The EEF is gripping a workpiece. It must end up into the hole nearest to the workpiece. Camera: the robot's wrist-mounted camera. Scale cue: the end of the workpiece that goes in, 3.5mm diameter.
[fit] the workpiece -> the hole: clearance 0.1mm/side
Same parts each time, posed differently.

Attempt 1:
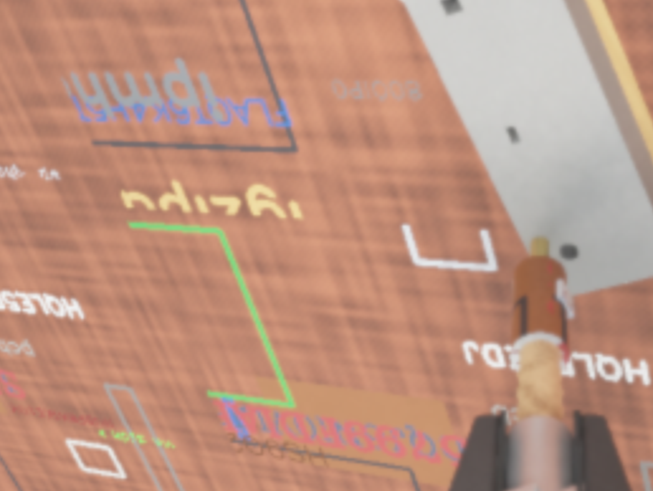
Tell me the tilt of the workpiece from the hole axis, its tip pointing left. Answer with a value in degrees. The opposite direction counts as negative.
+8.2
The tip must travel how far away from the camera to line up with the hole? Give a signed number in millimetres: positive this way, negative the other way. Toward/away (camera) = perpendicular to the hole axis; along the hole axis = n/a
+0.6
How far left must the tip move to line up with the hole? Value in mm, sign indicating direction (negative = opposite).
-5.6
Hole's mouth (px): (568, 251)
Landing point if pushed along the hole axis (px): (540, 242)
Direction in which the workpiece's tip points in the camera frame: [0.00, -0.46, 0.89]

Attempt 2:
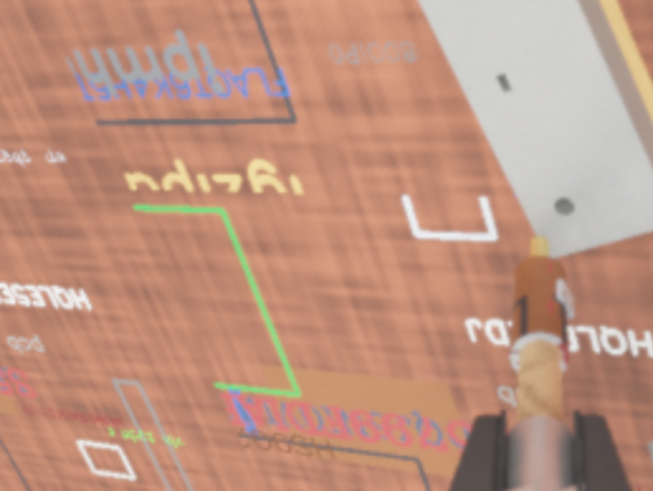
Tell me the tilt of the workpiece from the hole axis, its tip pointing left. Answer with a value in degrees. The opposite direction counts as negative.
+9.9
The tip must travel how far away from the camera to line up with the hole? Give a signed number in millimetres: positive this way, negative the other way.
-8.8
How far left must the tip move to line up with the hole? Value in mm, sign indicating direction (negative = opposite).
-2.2
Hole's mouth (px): (564, 206)
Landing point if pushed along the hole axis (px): (540, 241)
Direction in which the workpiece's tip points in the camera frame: [0.00, -0.46, 0.89]

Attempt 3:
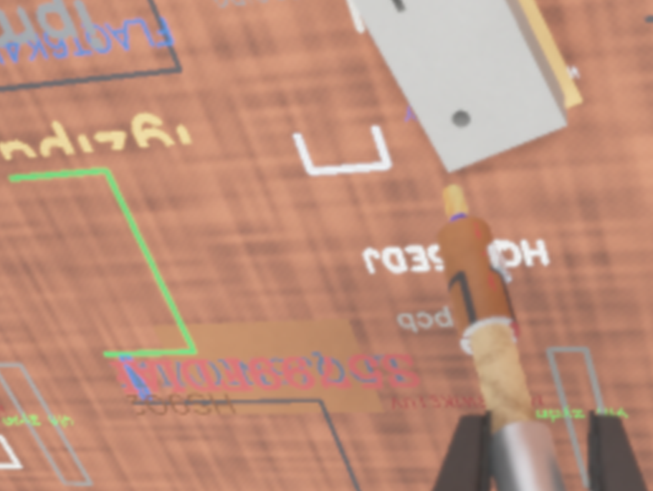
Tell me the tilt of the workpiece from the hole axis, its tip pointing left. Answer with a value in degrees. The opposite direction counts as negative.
+16.1
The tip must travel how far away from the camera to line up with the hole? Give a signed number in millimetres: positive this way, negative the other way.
-2.9
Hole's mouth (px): (461, 119)
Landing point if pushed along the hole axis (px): (459, 131)
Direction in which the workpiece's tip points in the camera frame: [-0.24, -0.66, 0.71]

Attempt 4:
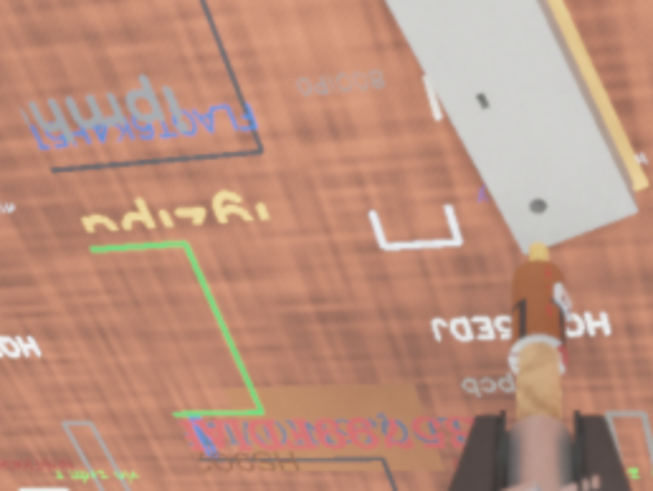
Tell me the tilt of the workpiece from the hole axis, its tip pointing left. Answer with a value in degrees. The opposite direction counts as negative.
+0.2
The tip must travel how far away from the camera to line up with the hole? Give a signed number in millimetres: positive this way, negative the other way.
+4.4
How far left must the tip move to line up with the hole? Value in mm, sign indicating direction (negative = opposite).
-0.1
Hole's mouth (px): (538, 206)
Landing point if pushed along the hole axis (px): (537, 188)
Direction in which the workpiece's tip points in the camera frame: [-0.01, -0.44, 0.90]

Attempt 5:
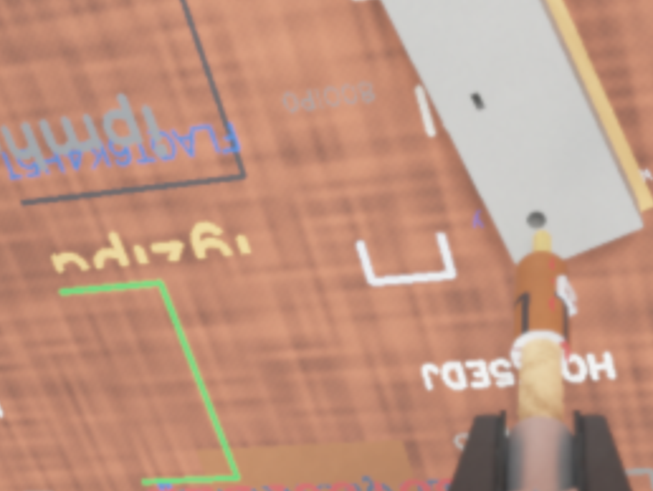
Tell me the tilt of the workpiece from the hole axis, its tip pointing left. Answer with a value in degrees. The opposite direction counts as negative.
-0.4
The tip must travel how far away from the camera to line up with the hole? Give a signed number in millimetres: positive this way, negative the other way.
0.0
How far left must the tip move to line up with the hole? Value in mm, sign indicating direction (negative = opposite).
+1.1
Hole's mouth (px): (536, 220)
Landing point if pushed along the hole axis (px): (542, 220)
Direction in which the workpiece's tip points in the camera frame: [0.01, -0.49, 0.87]

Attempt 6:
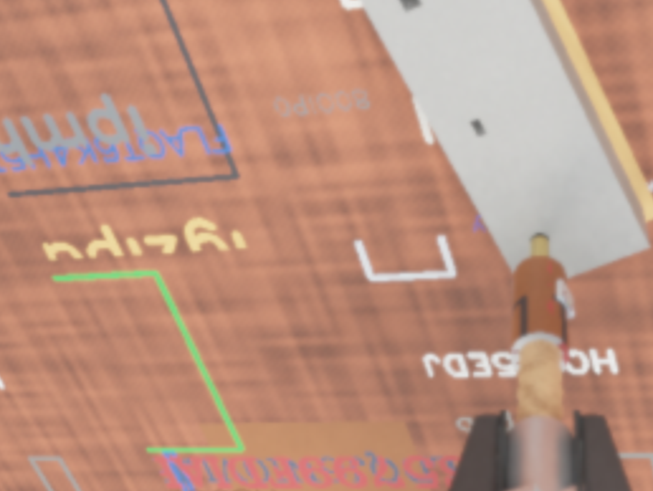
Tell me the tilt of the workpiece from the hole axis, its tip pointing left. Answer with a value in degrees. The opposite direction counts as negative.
-0.4
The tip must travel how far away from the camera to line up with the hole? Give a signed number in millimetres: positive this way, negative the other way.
0.0
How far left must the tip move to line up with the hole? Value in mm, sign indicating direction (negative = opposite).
0.0
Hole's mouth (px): (539, 241)
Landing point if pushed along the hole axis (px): (540, 241)
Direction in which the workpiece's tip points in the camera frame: [0.00, -0.46, 0.89]
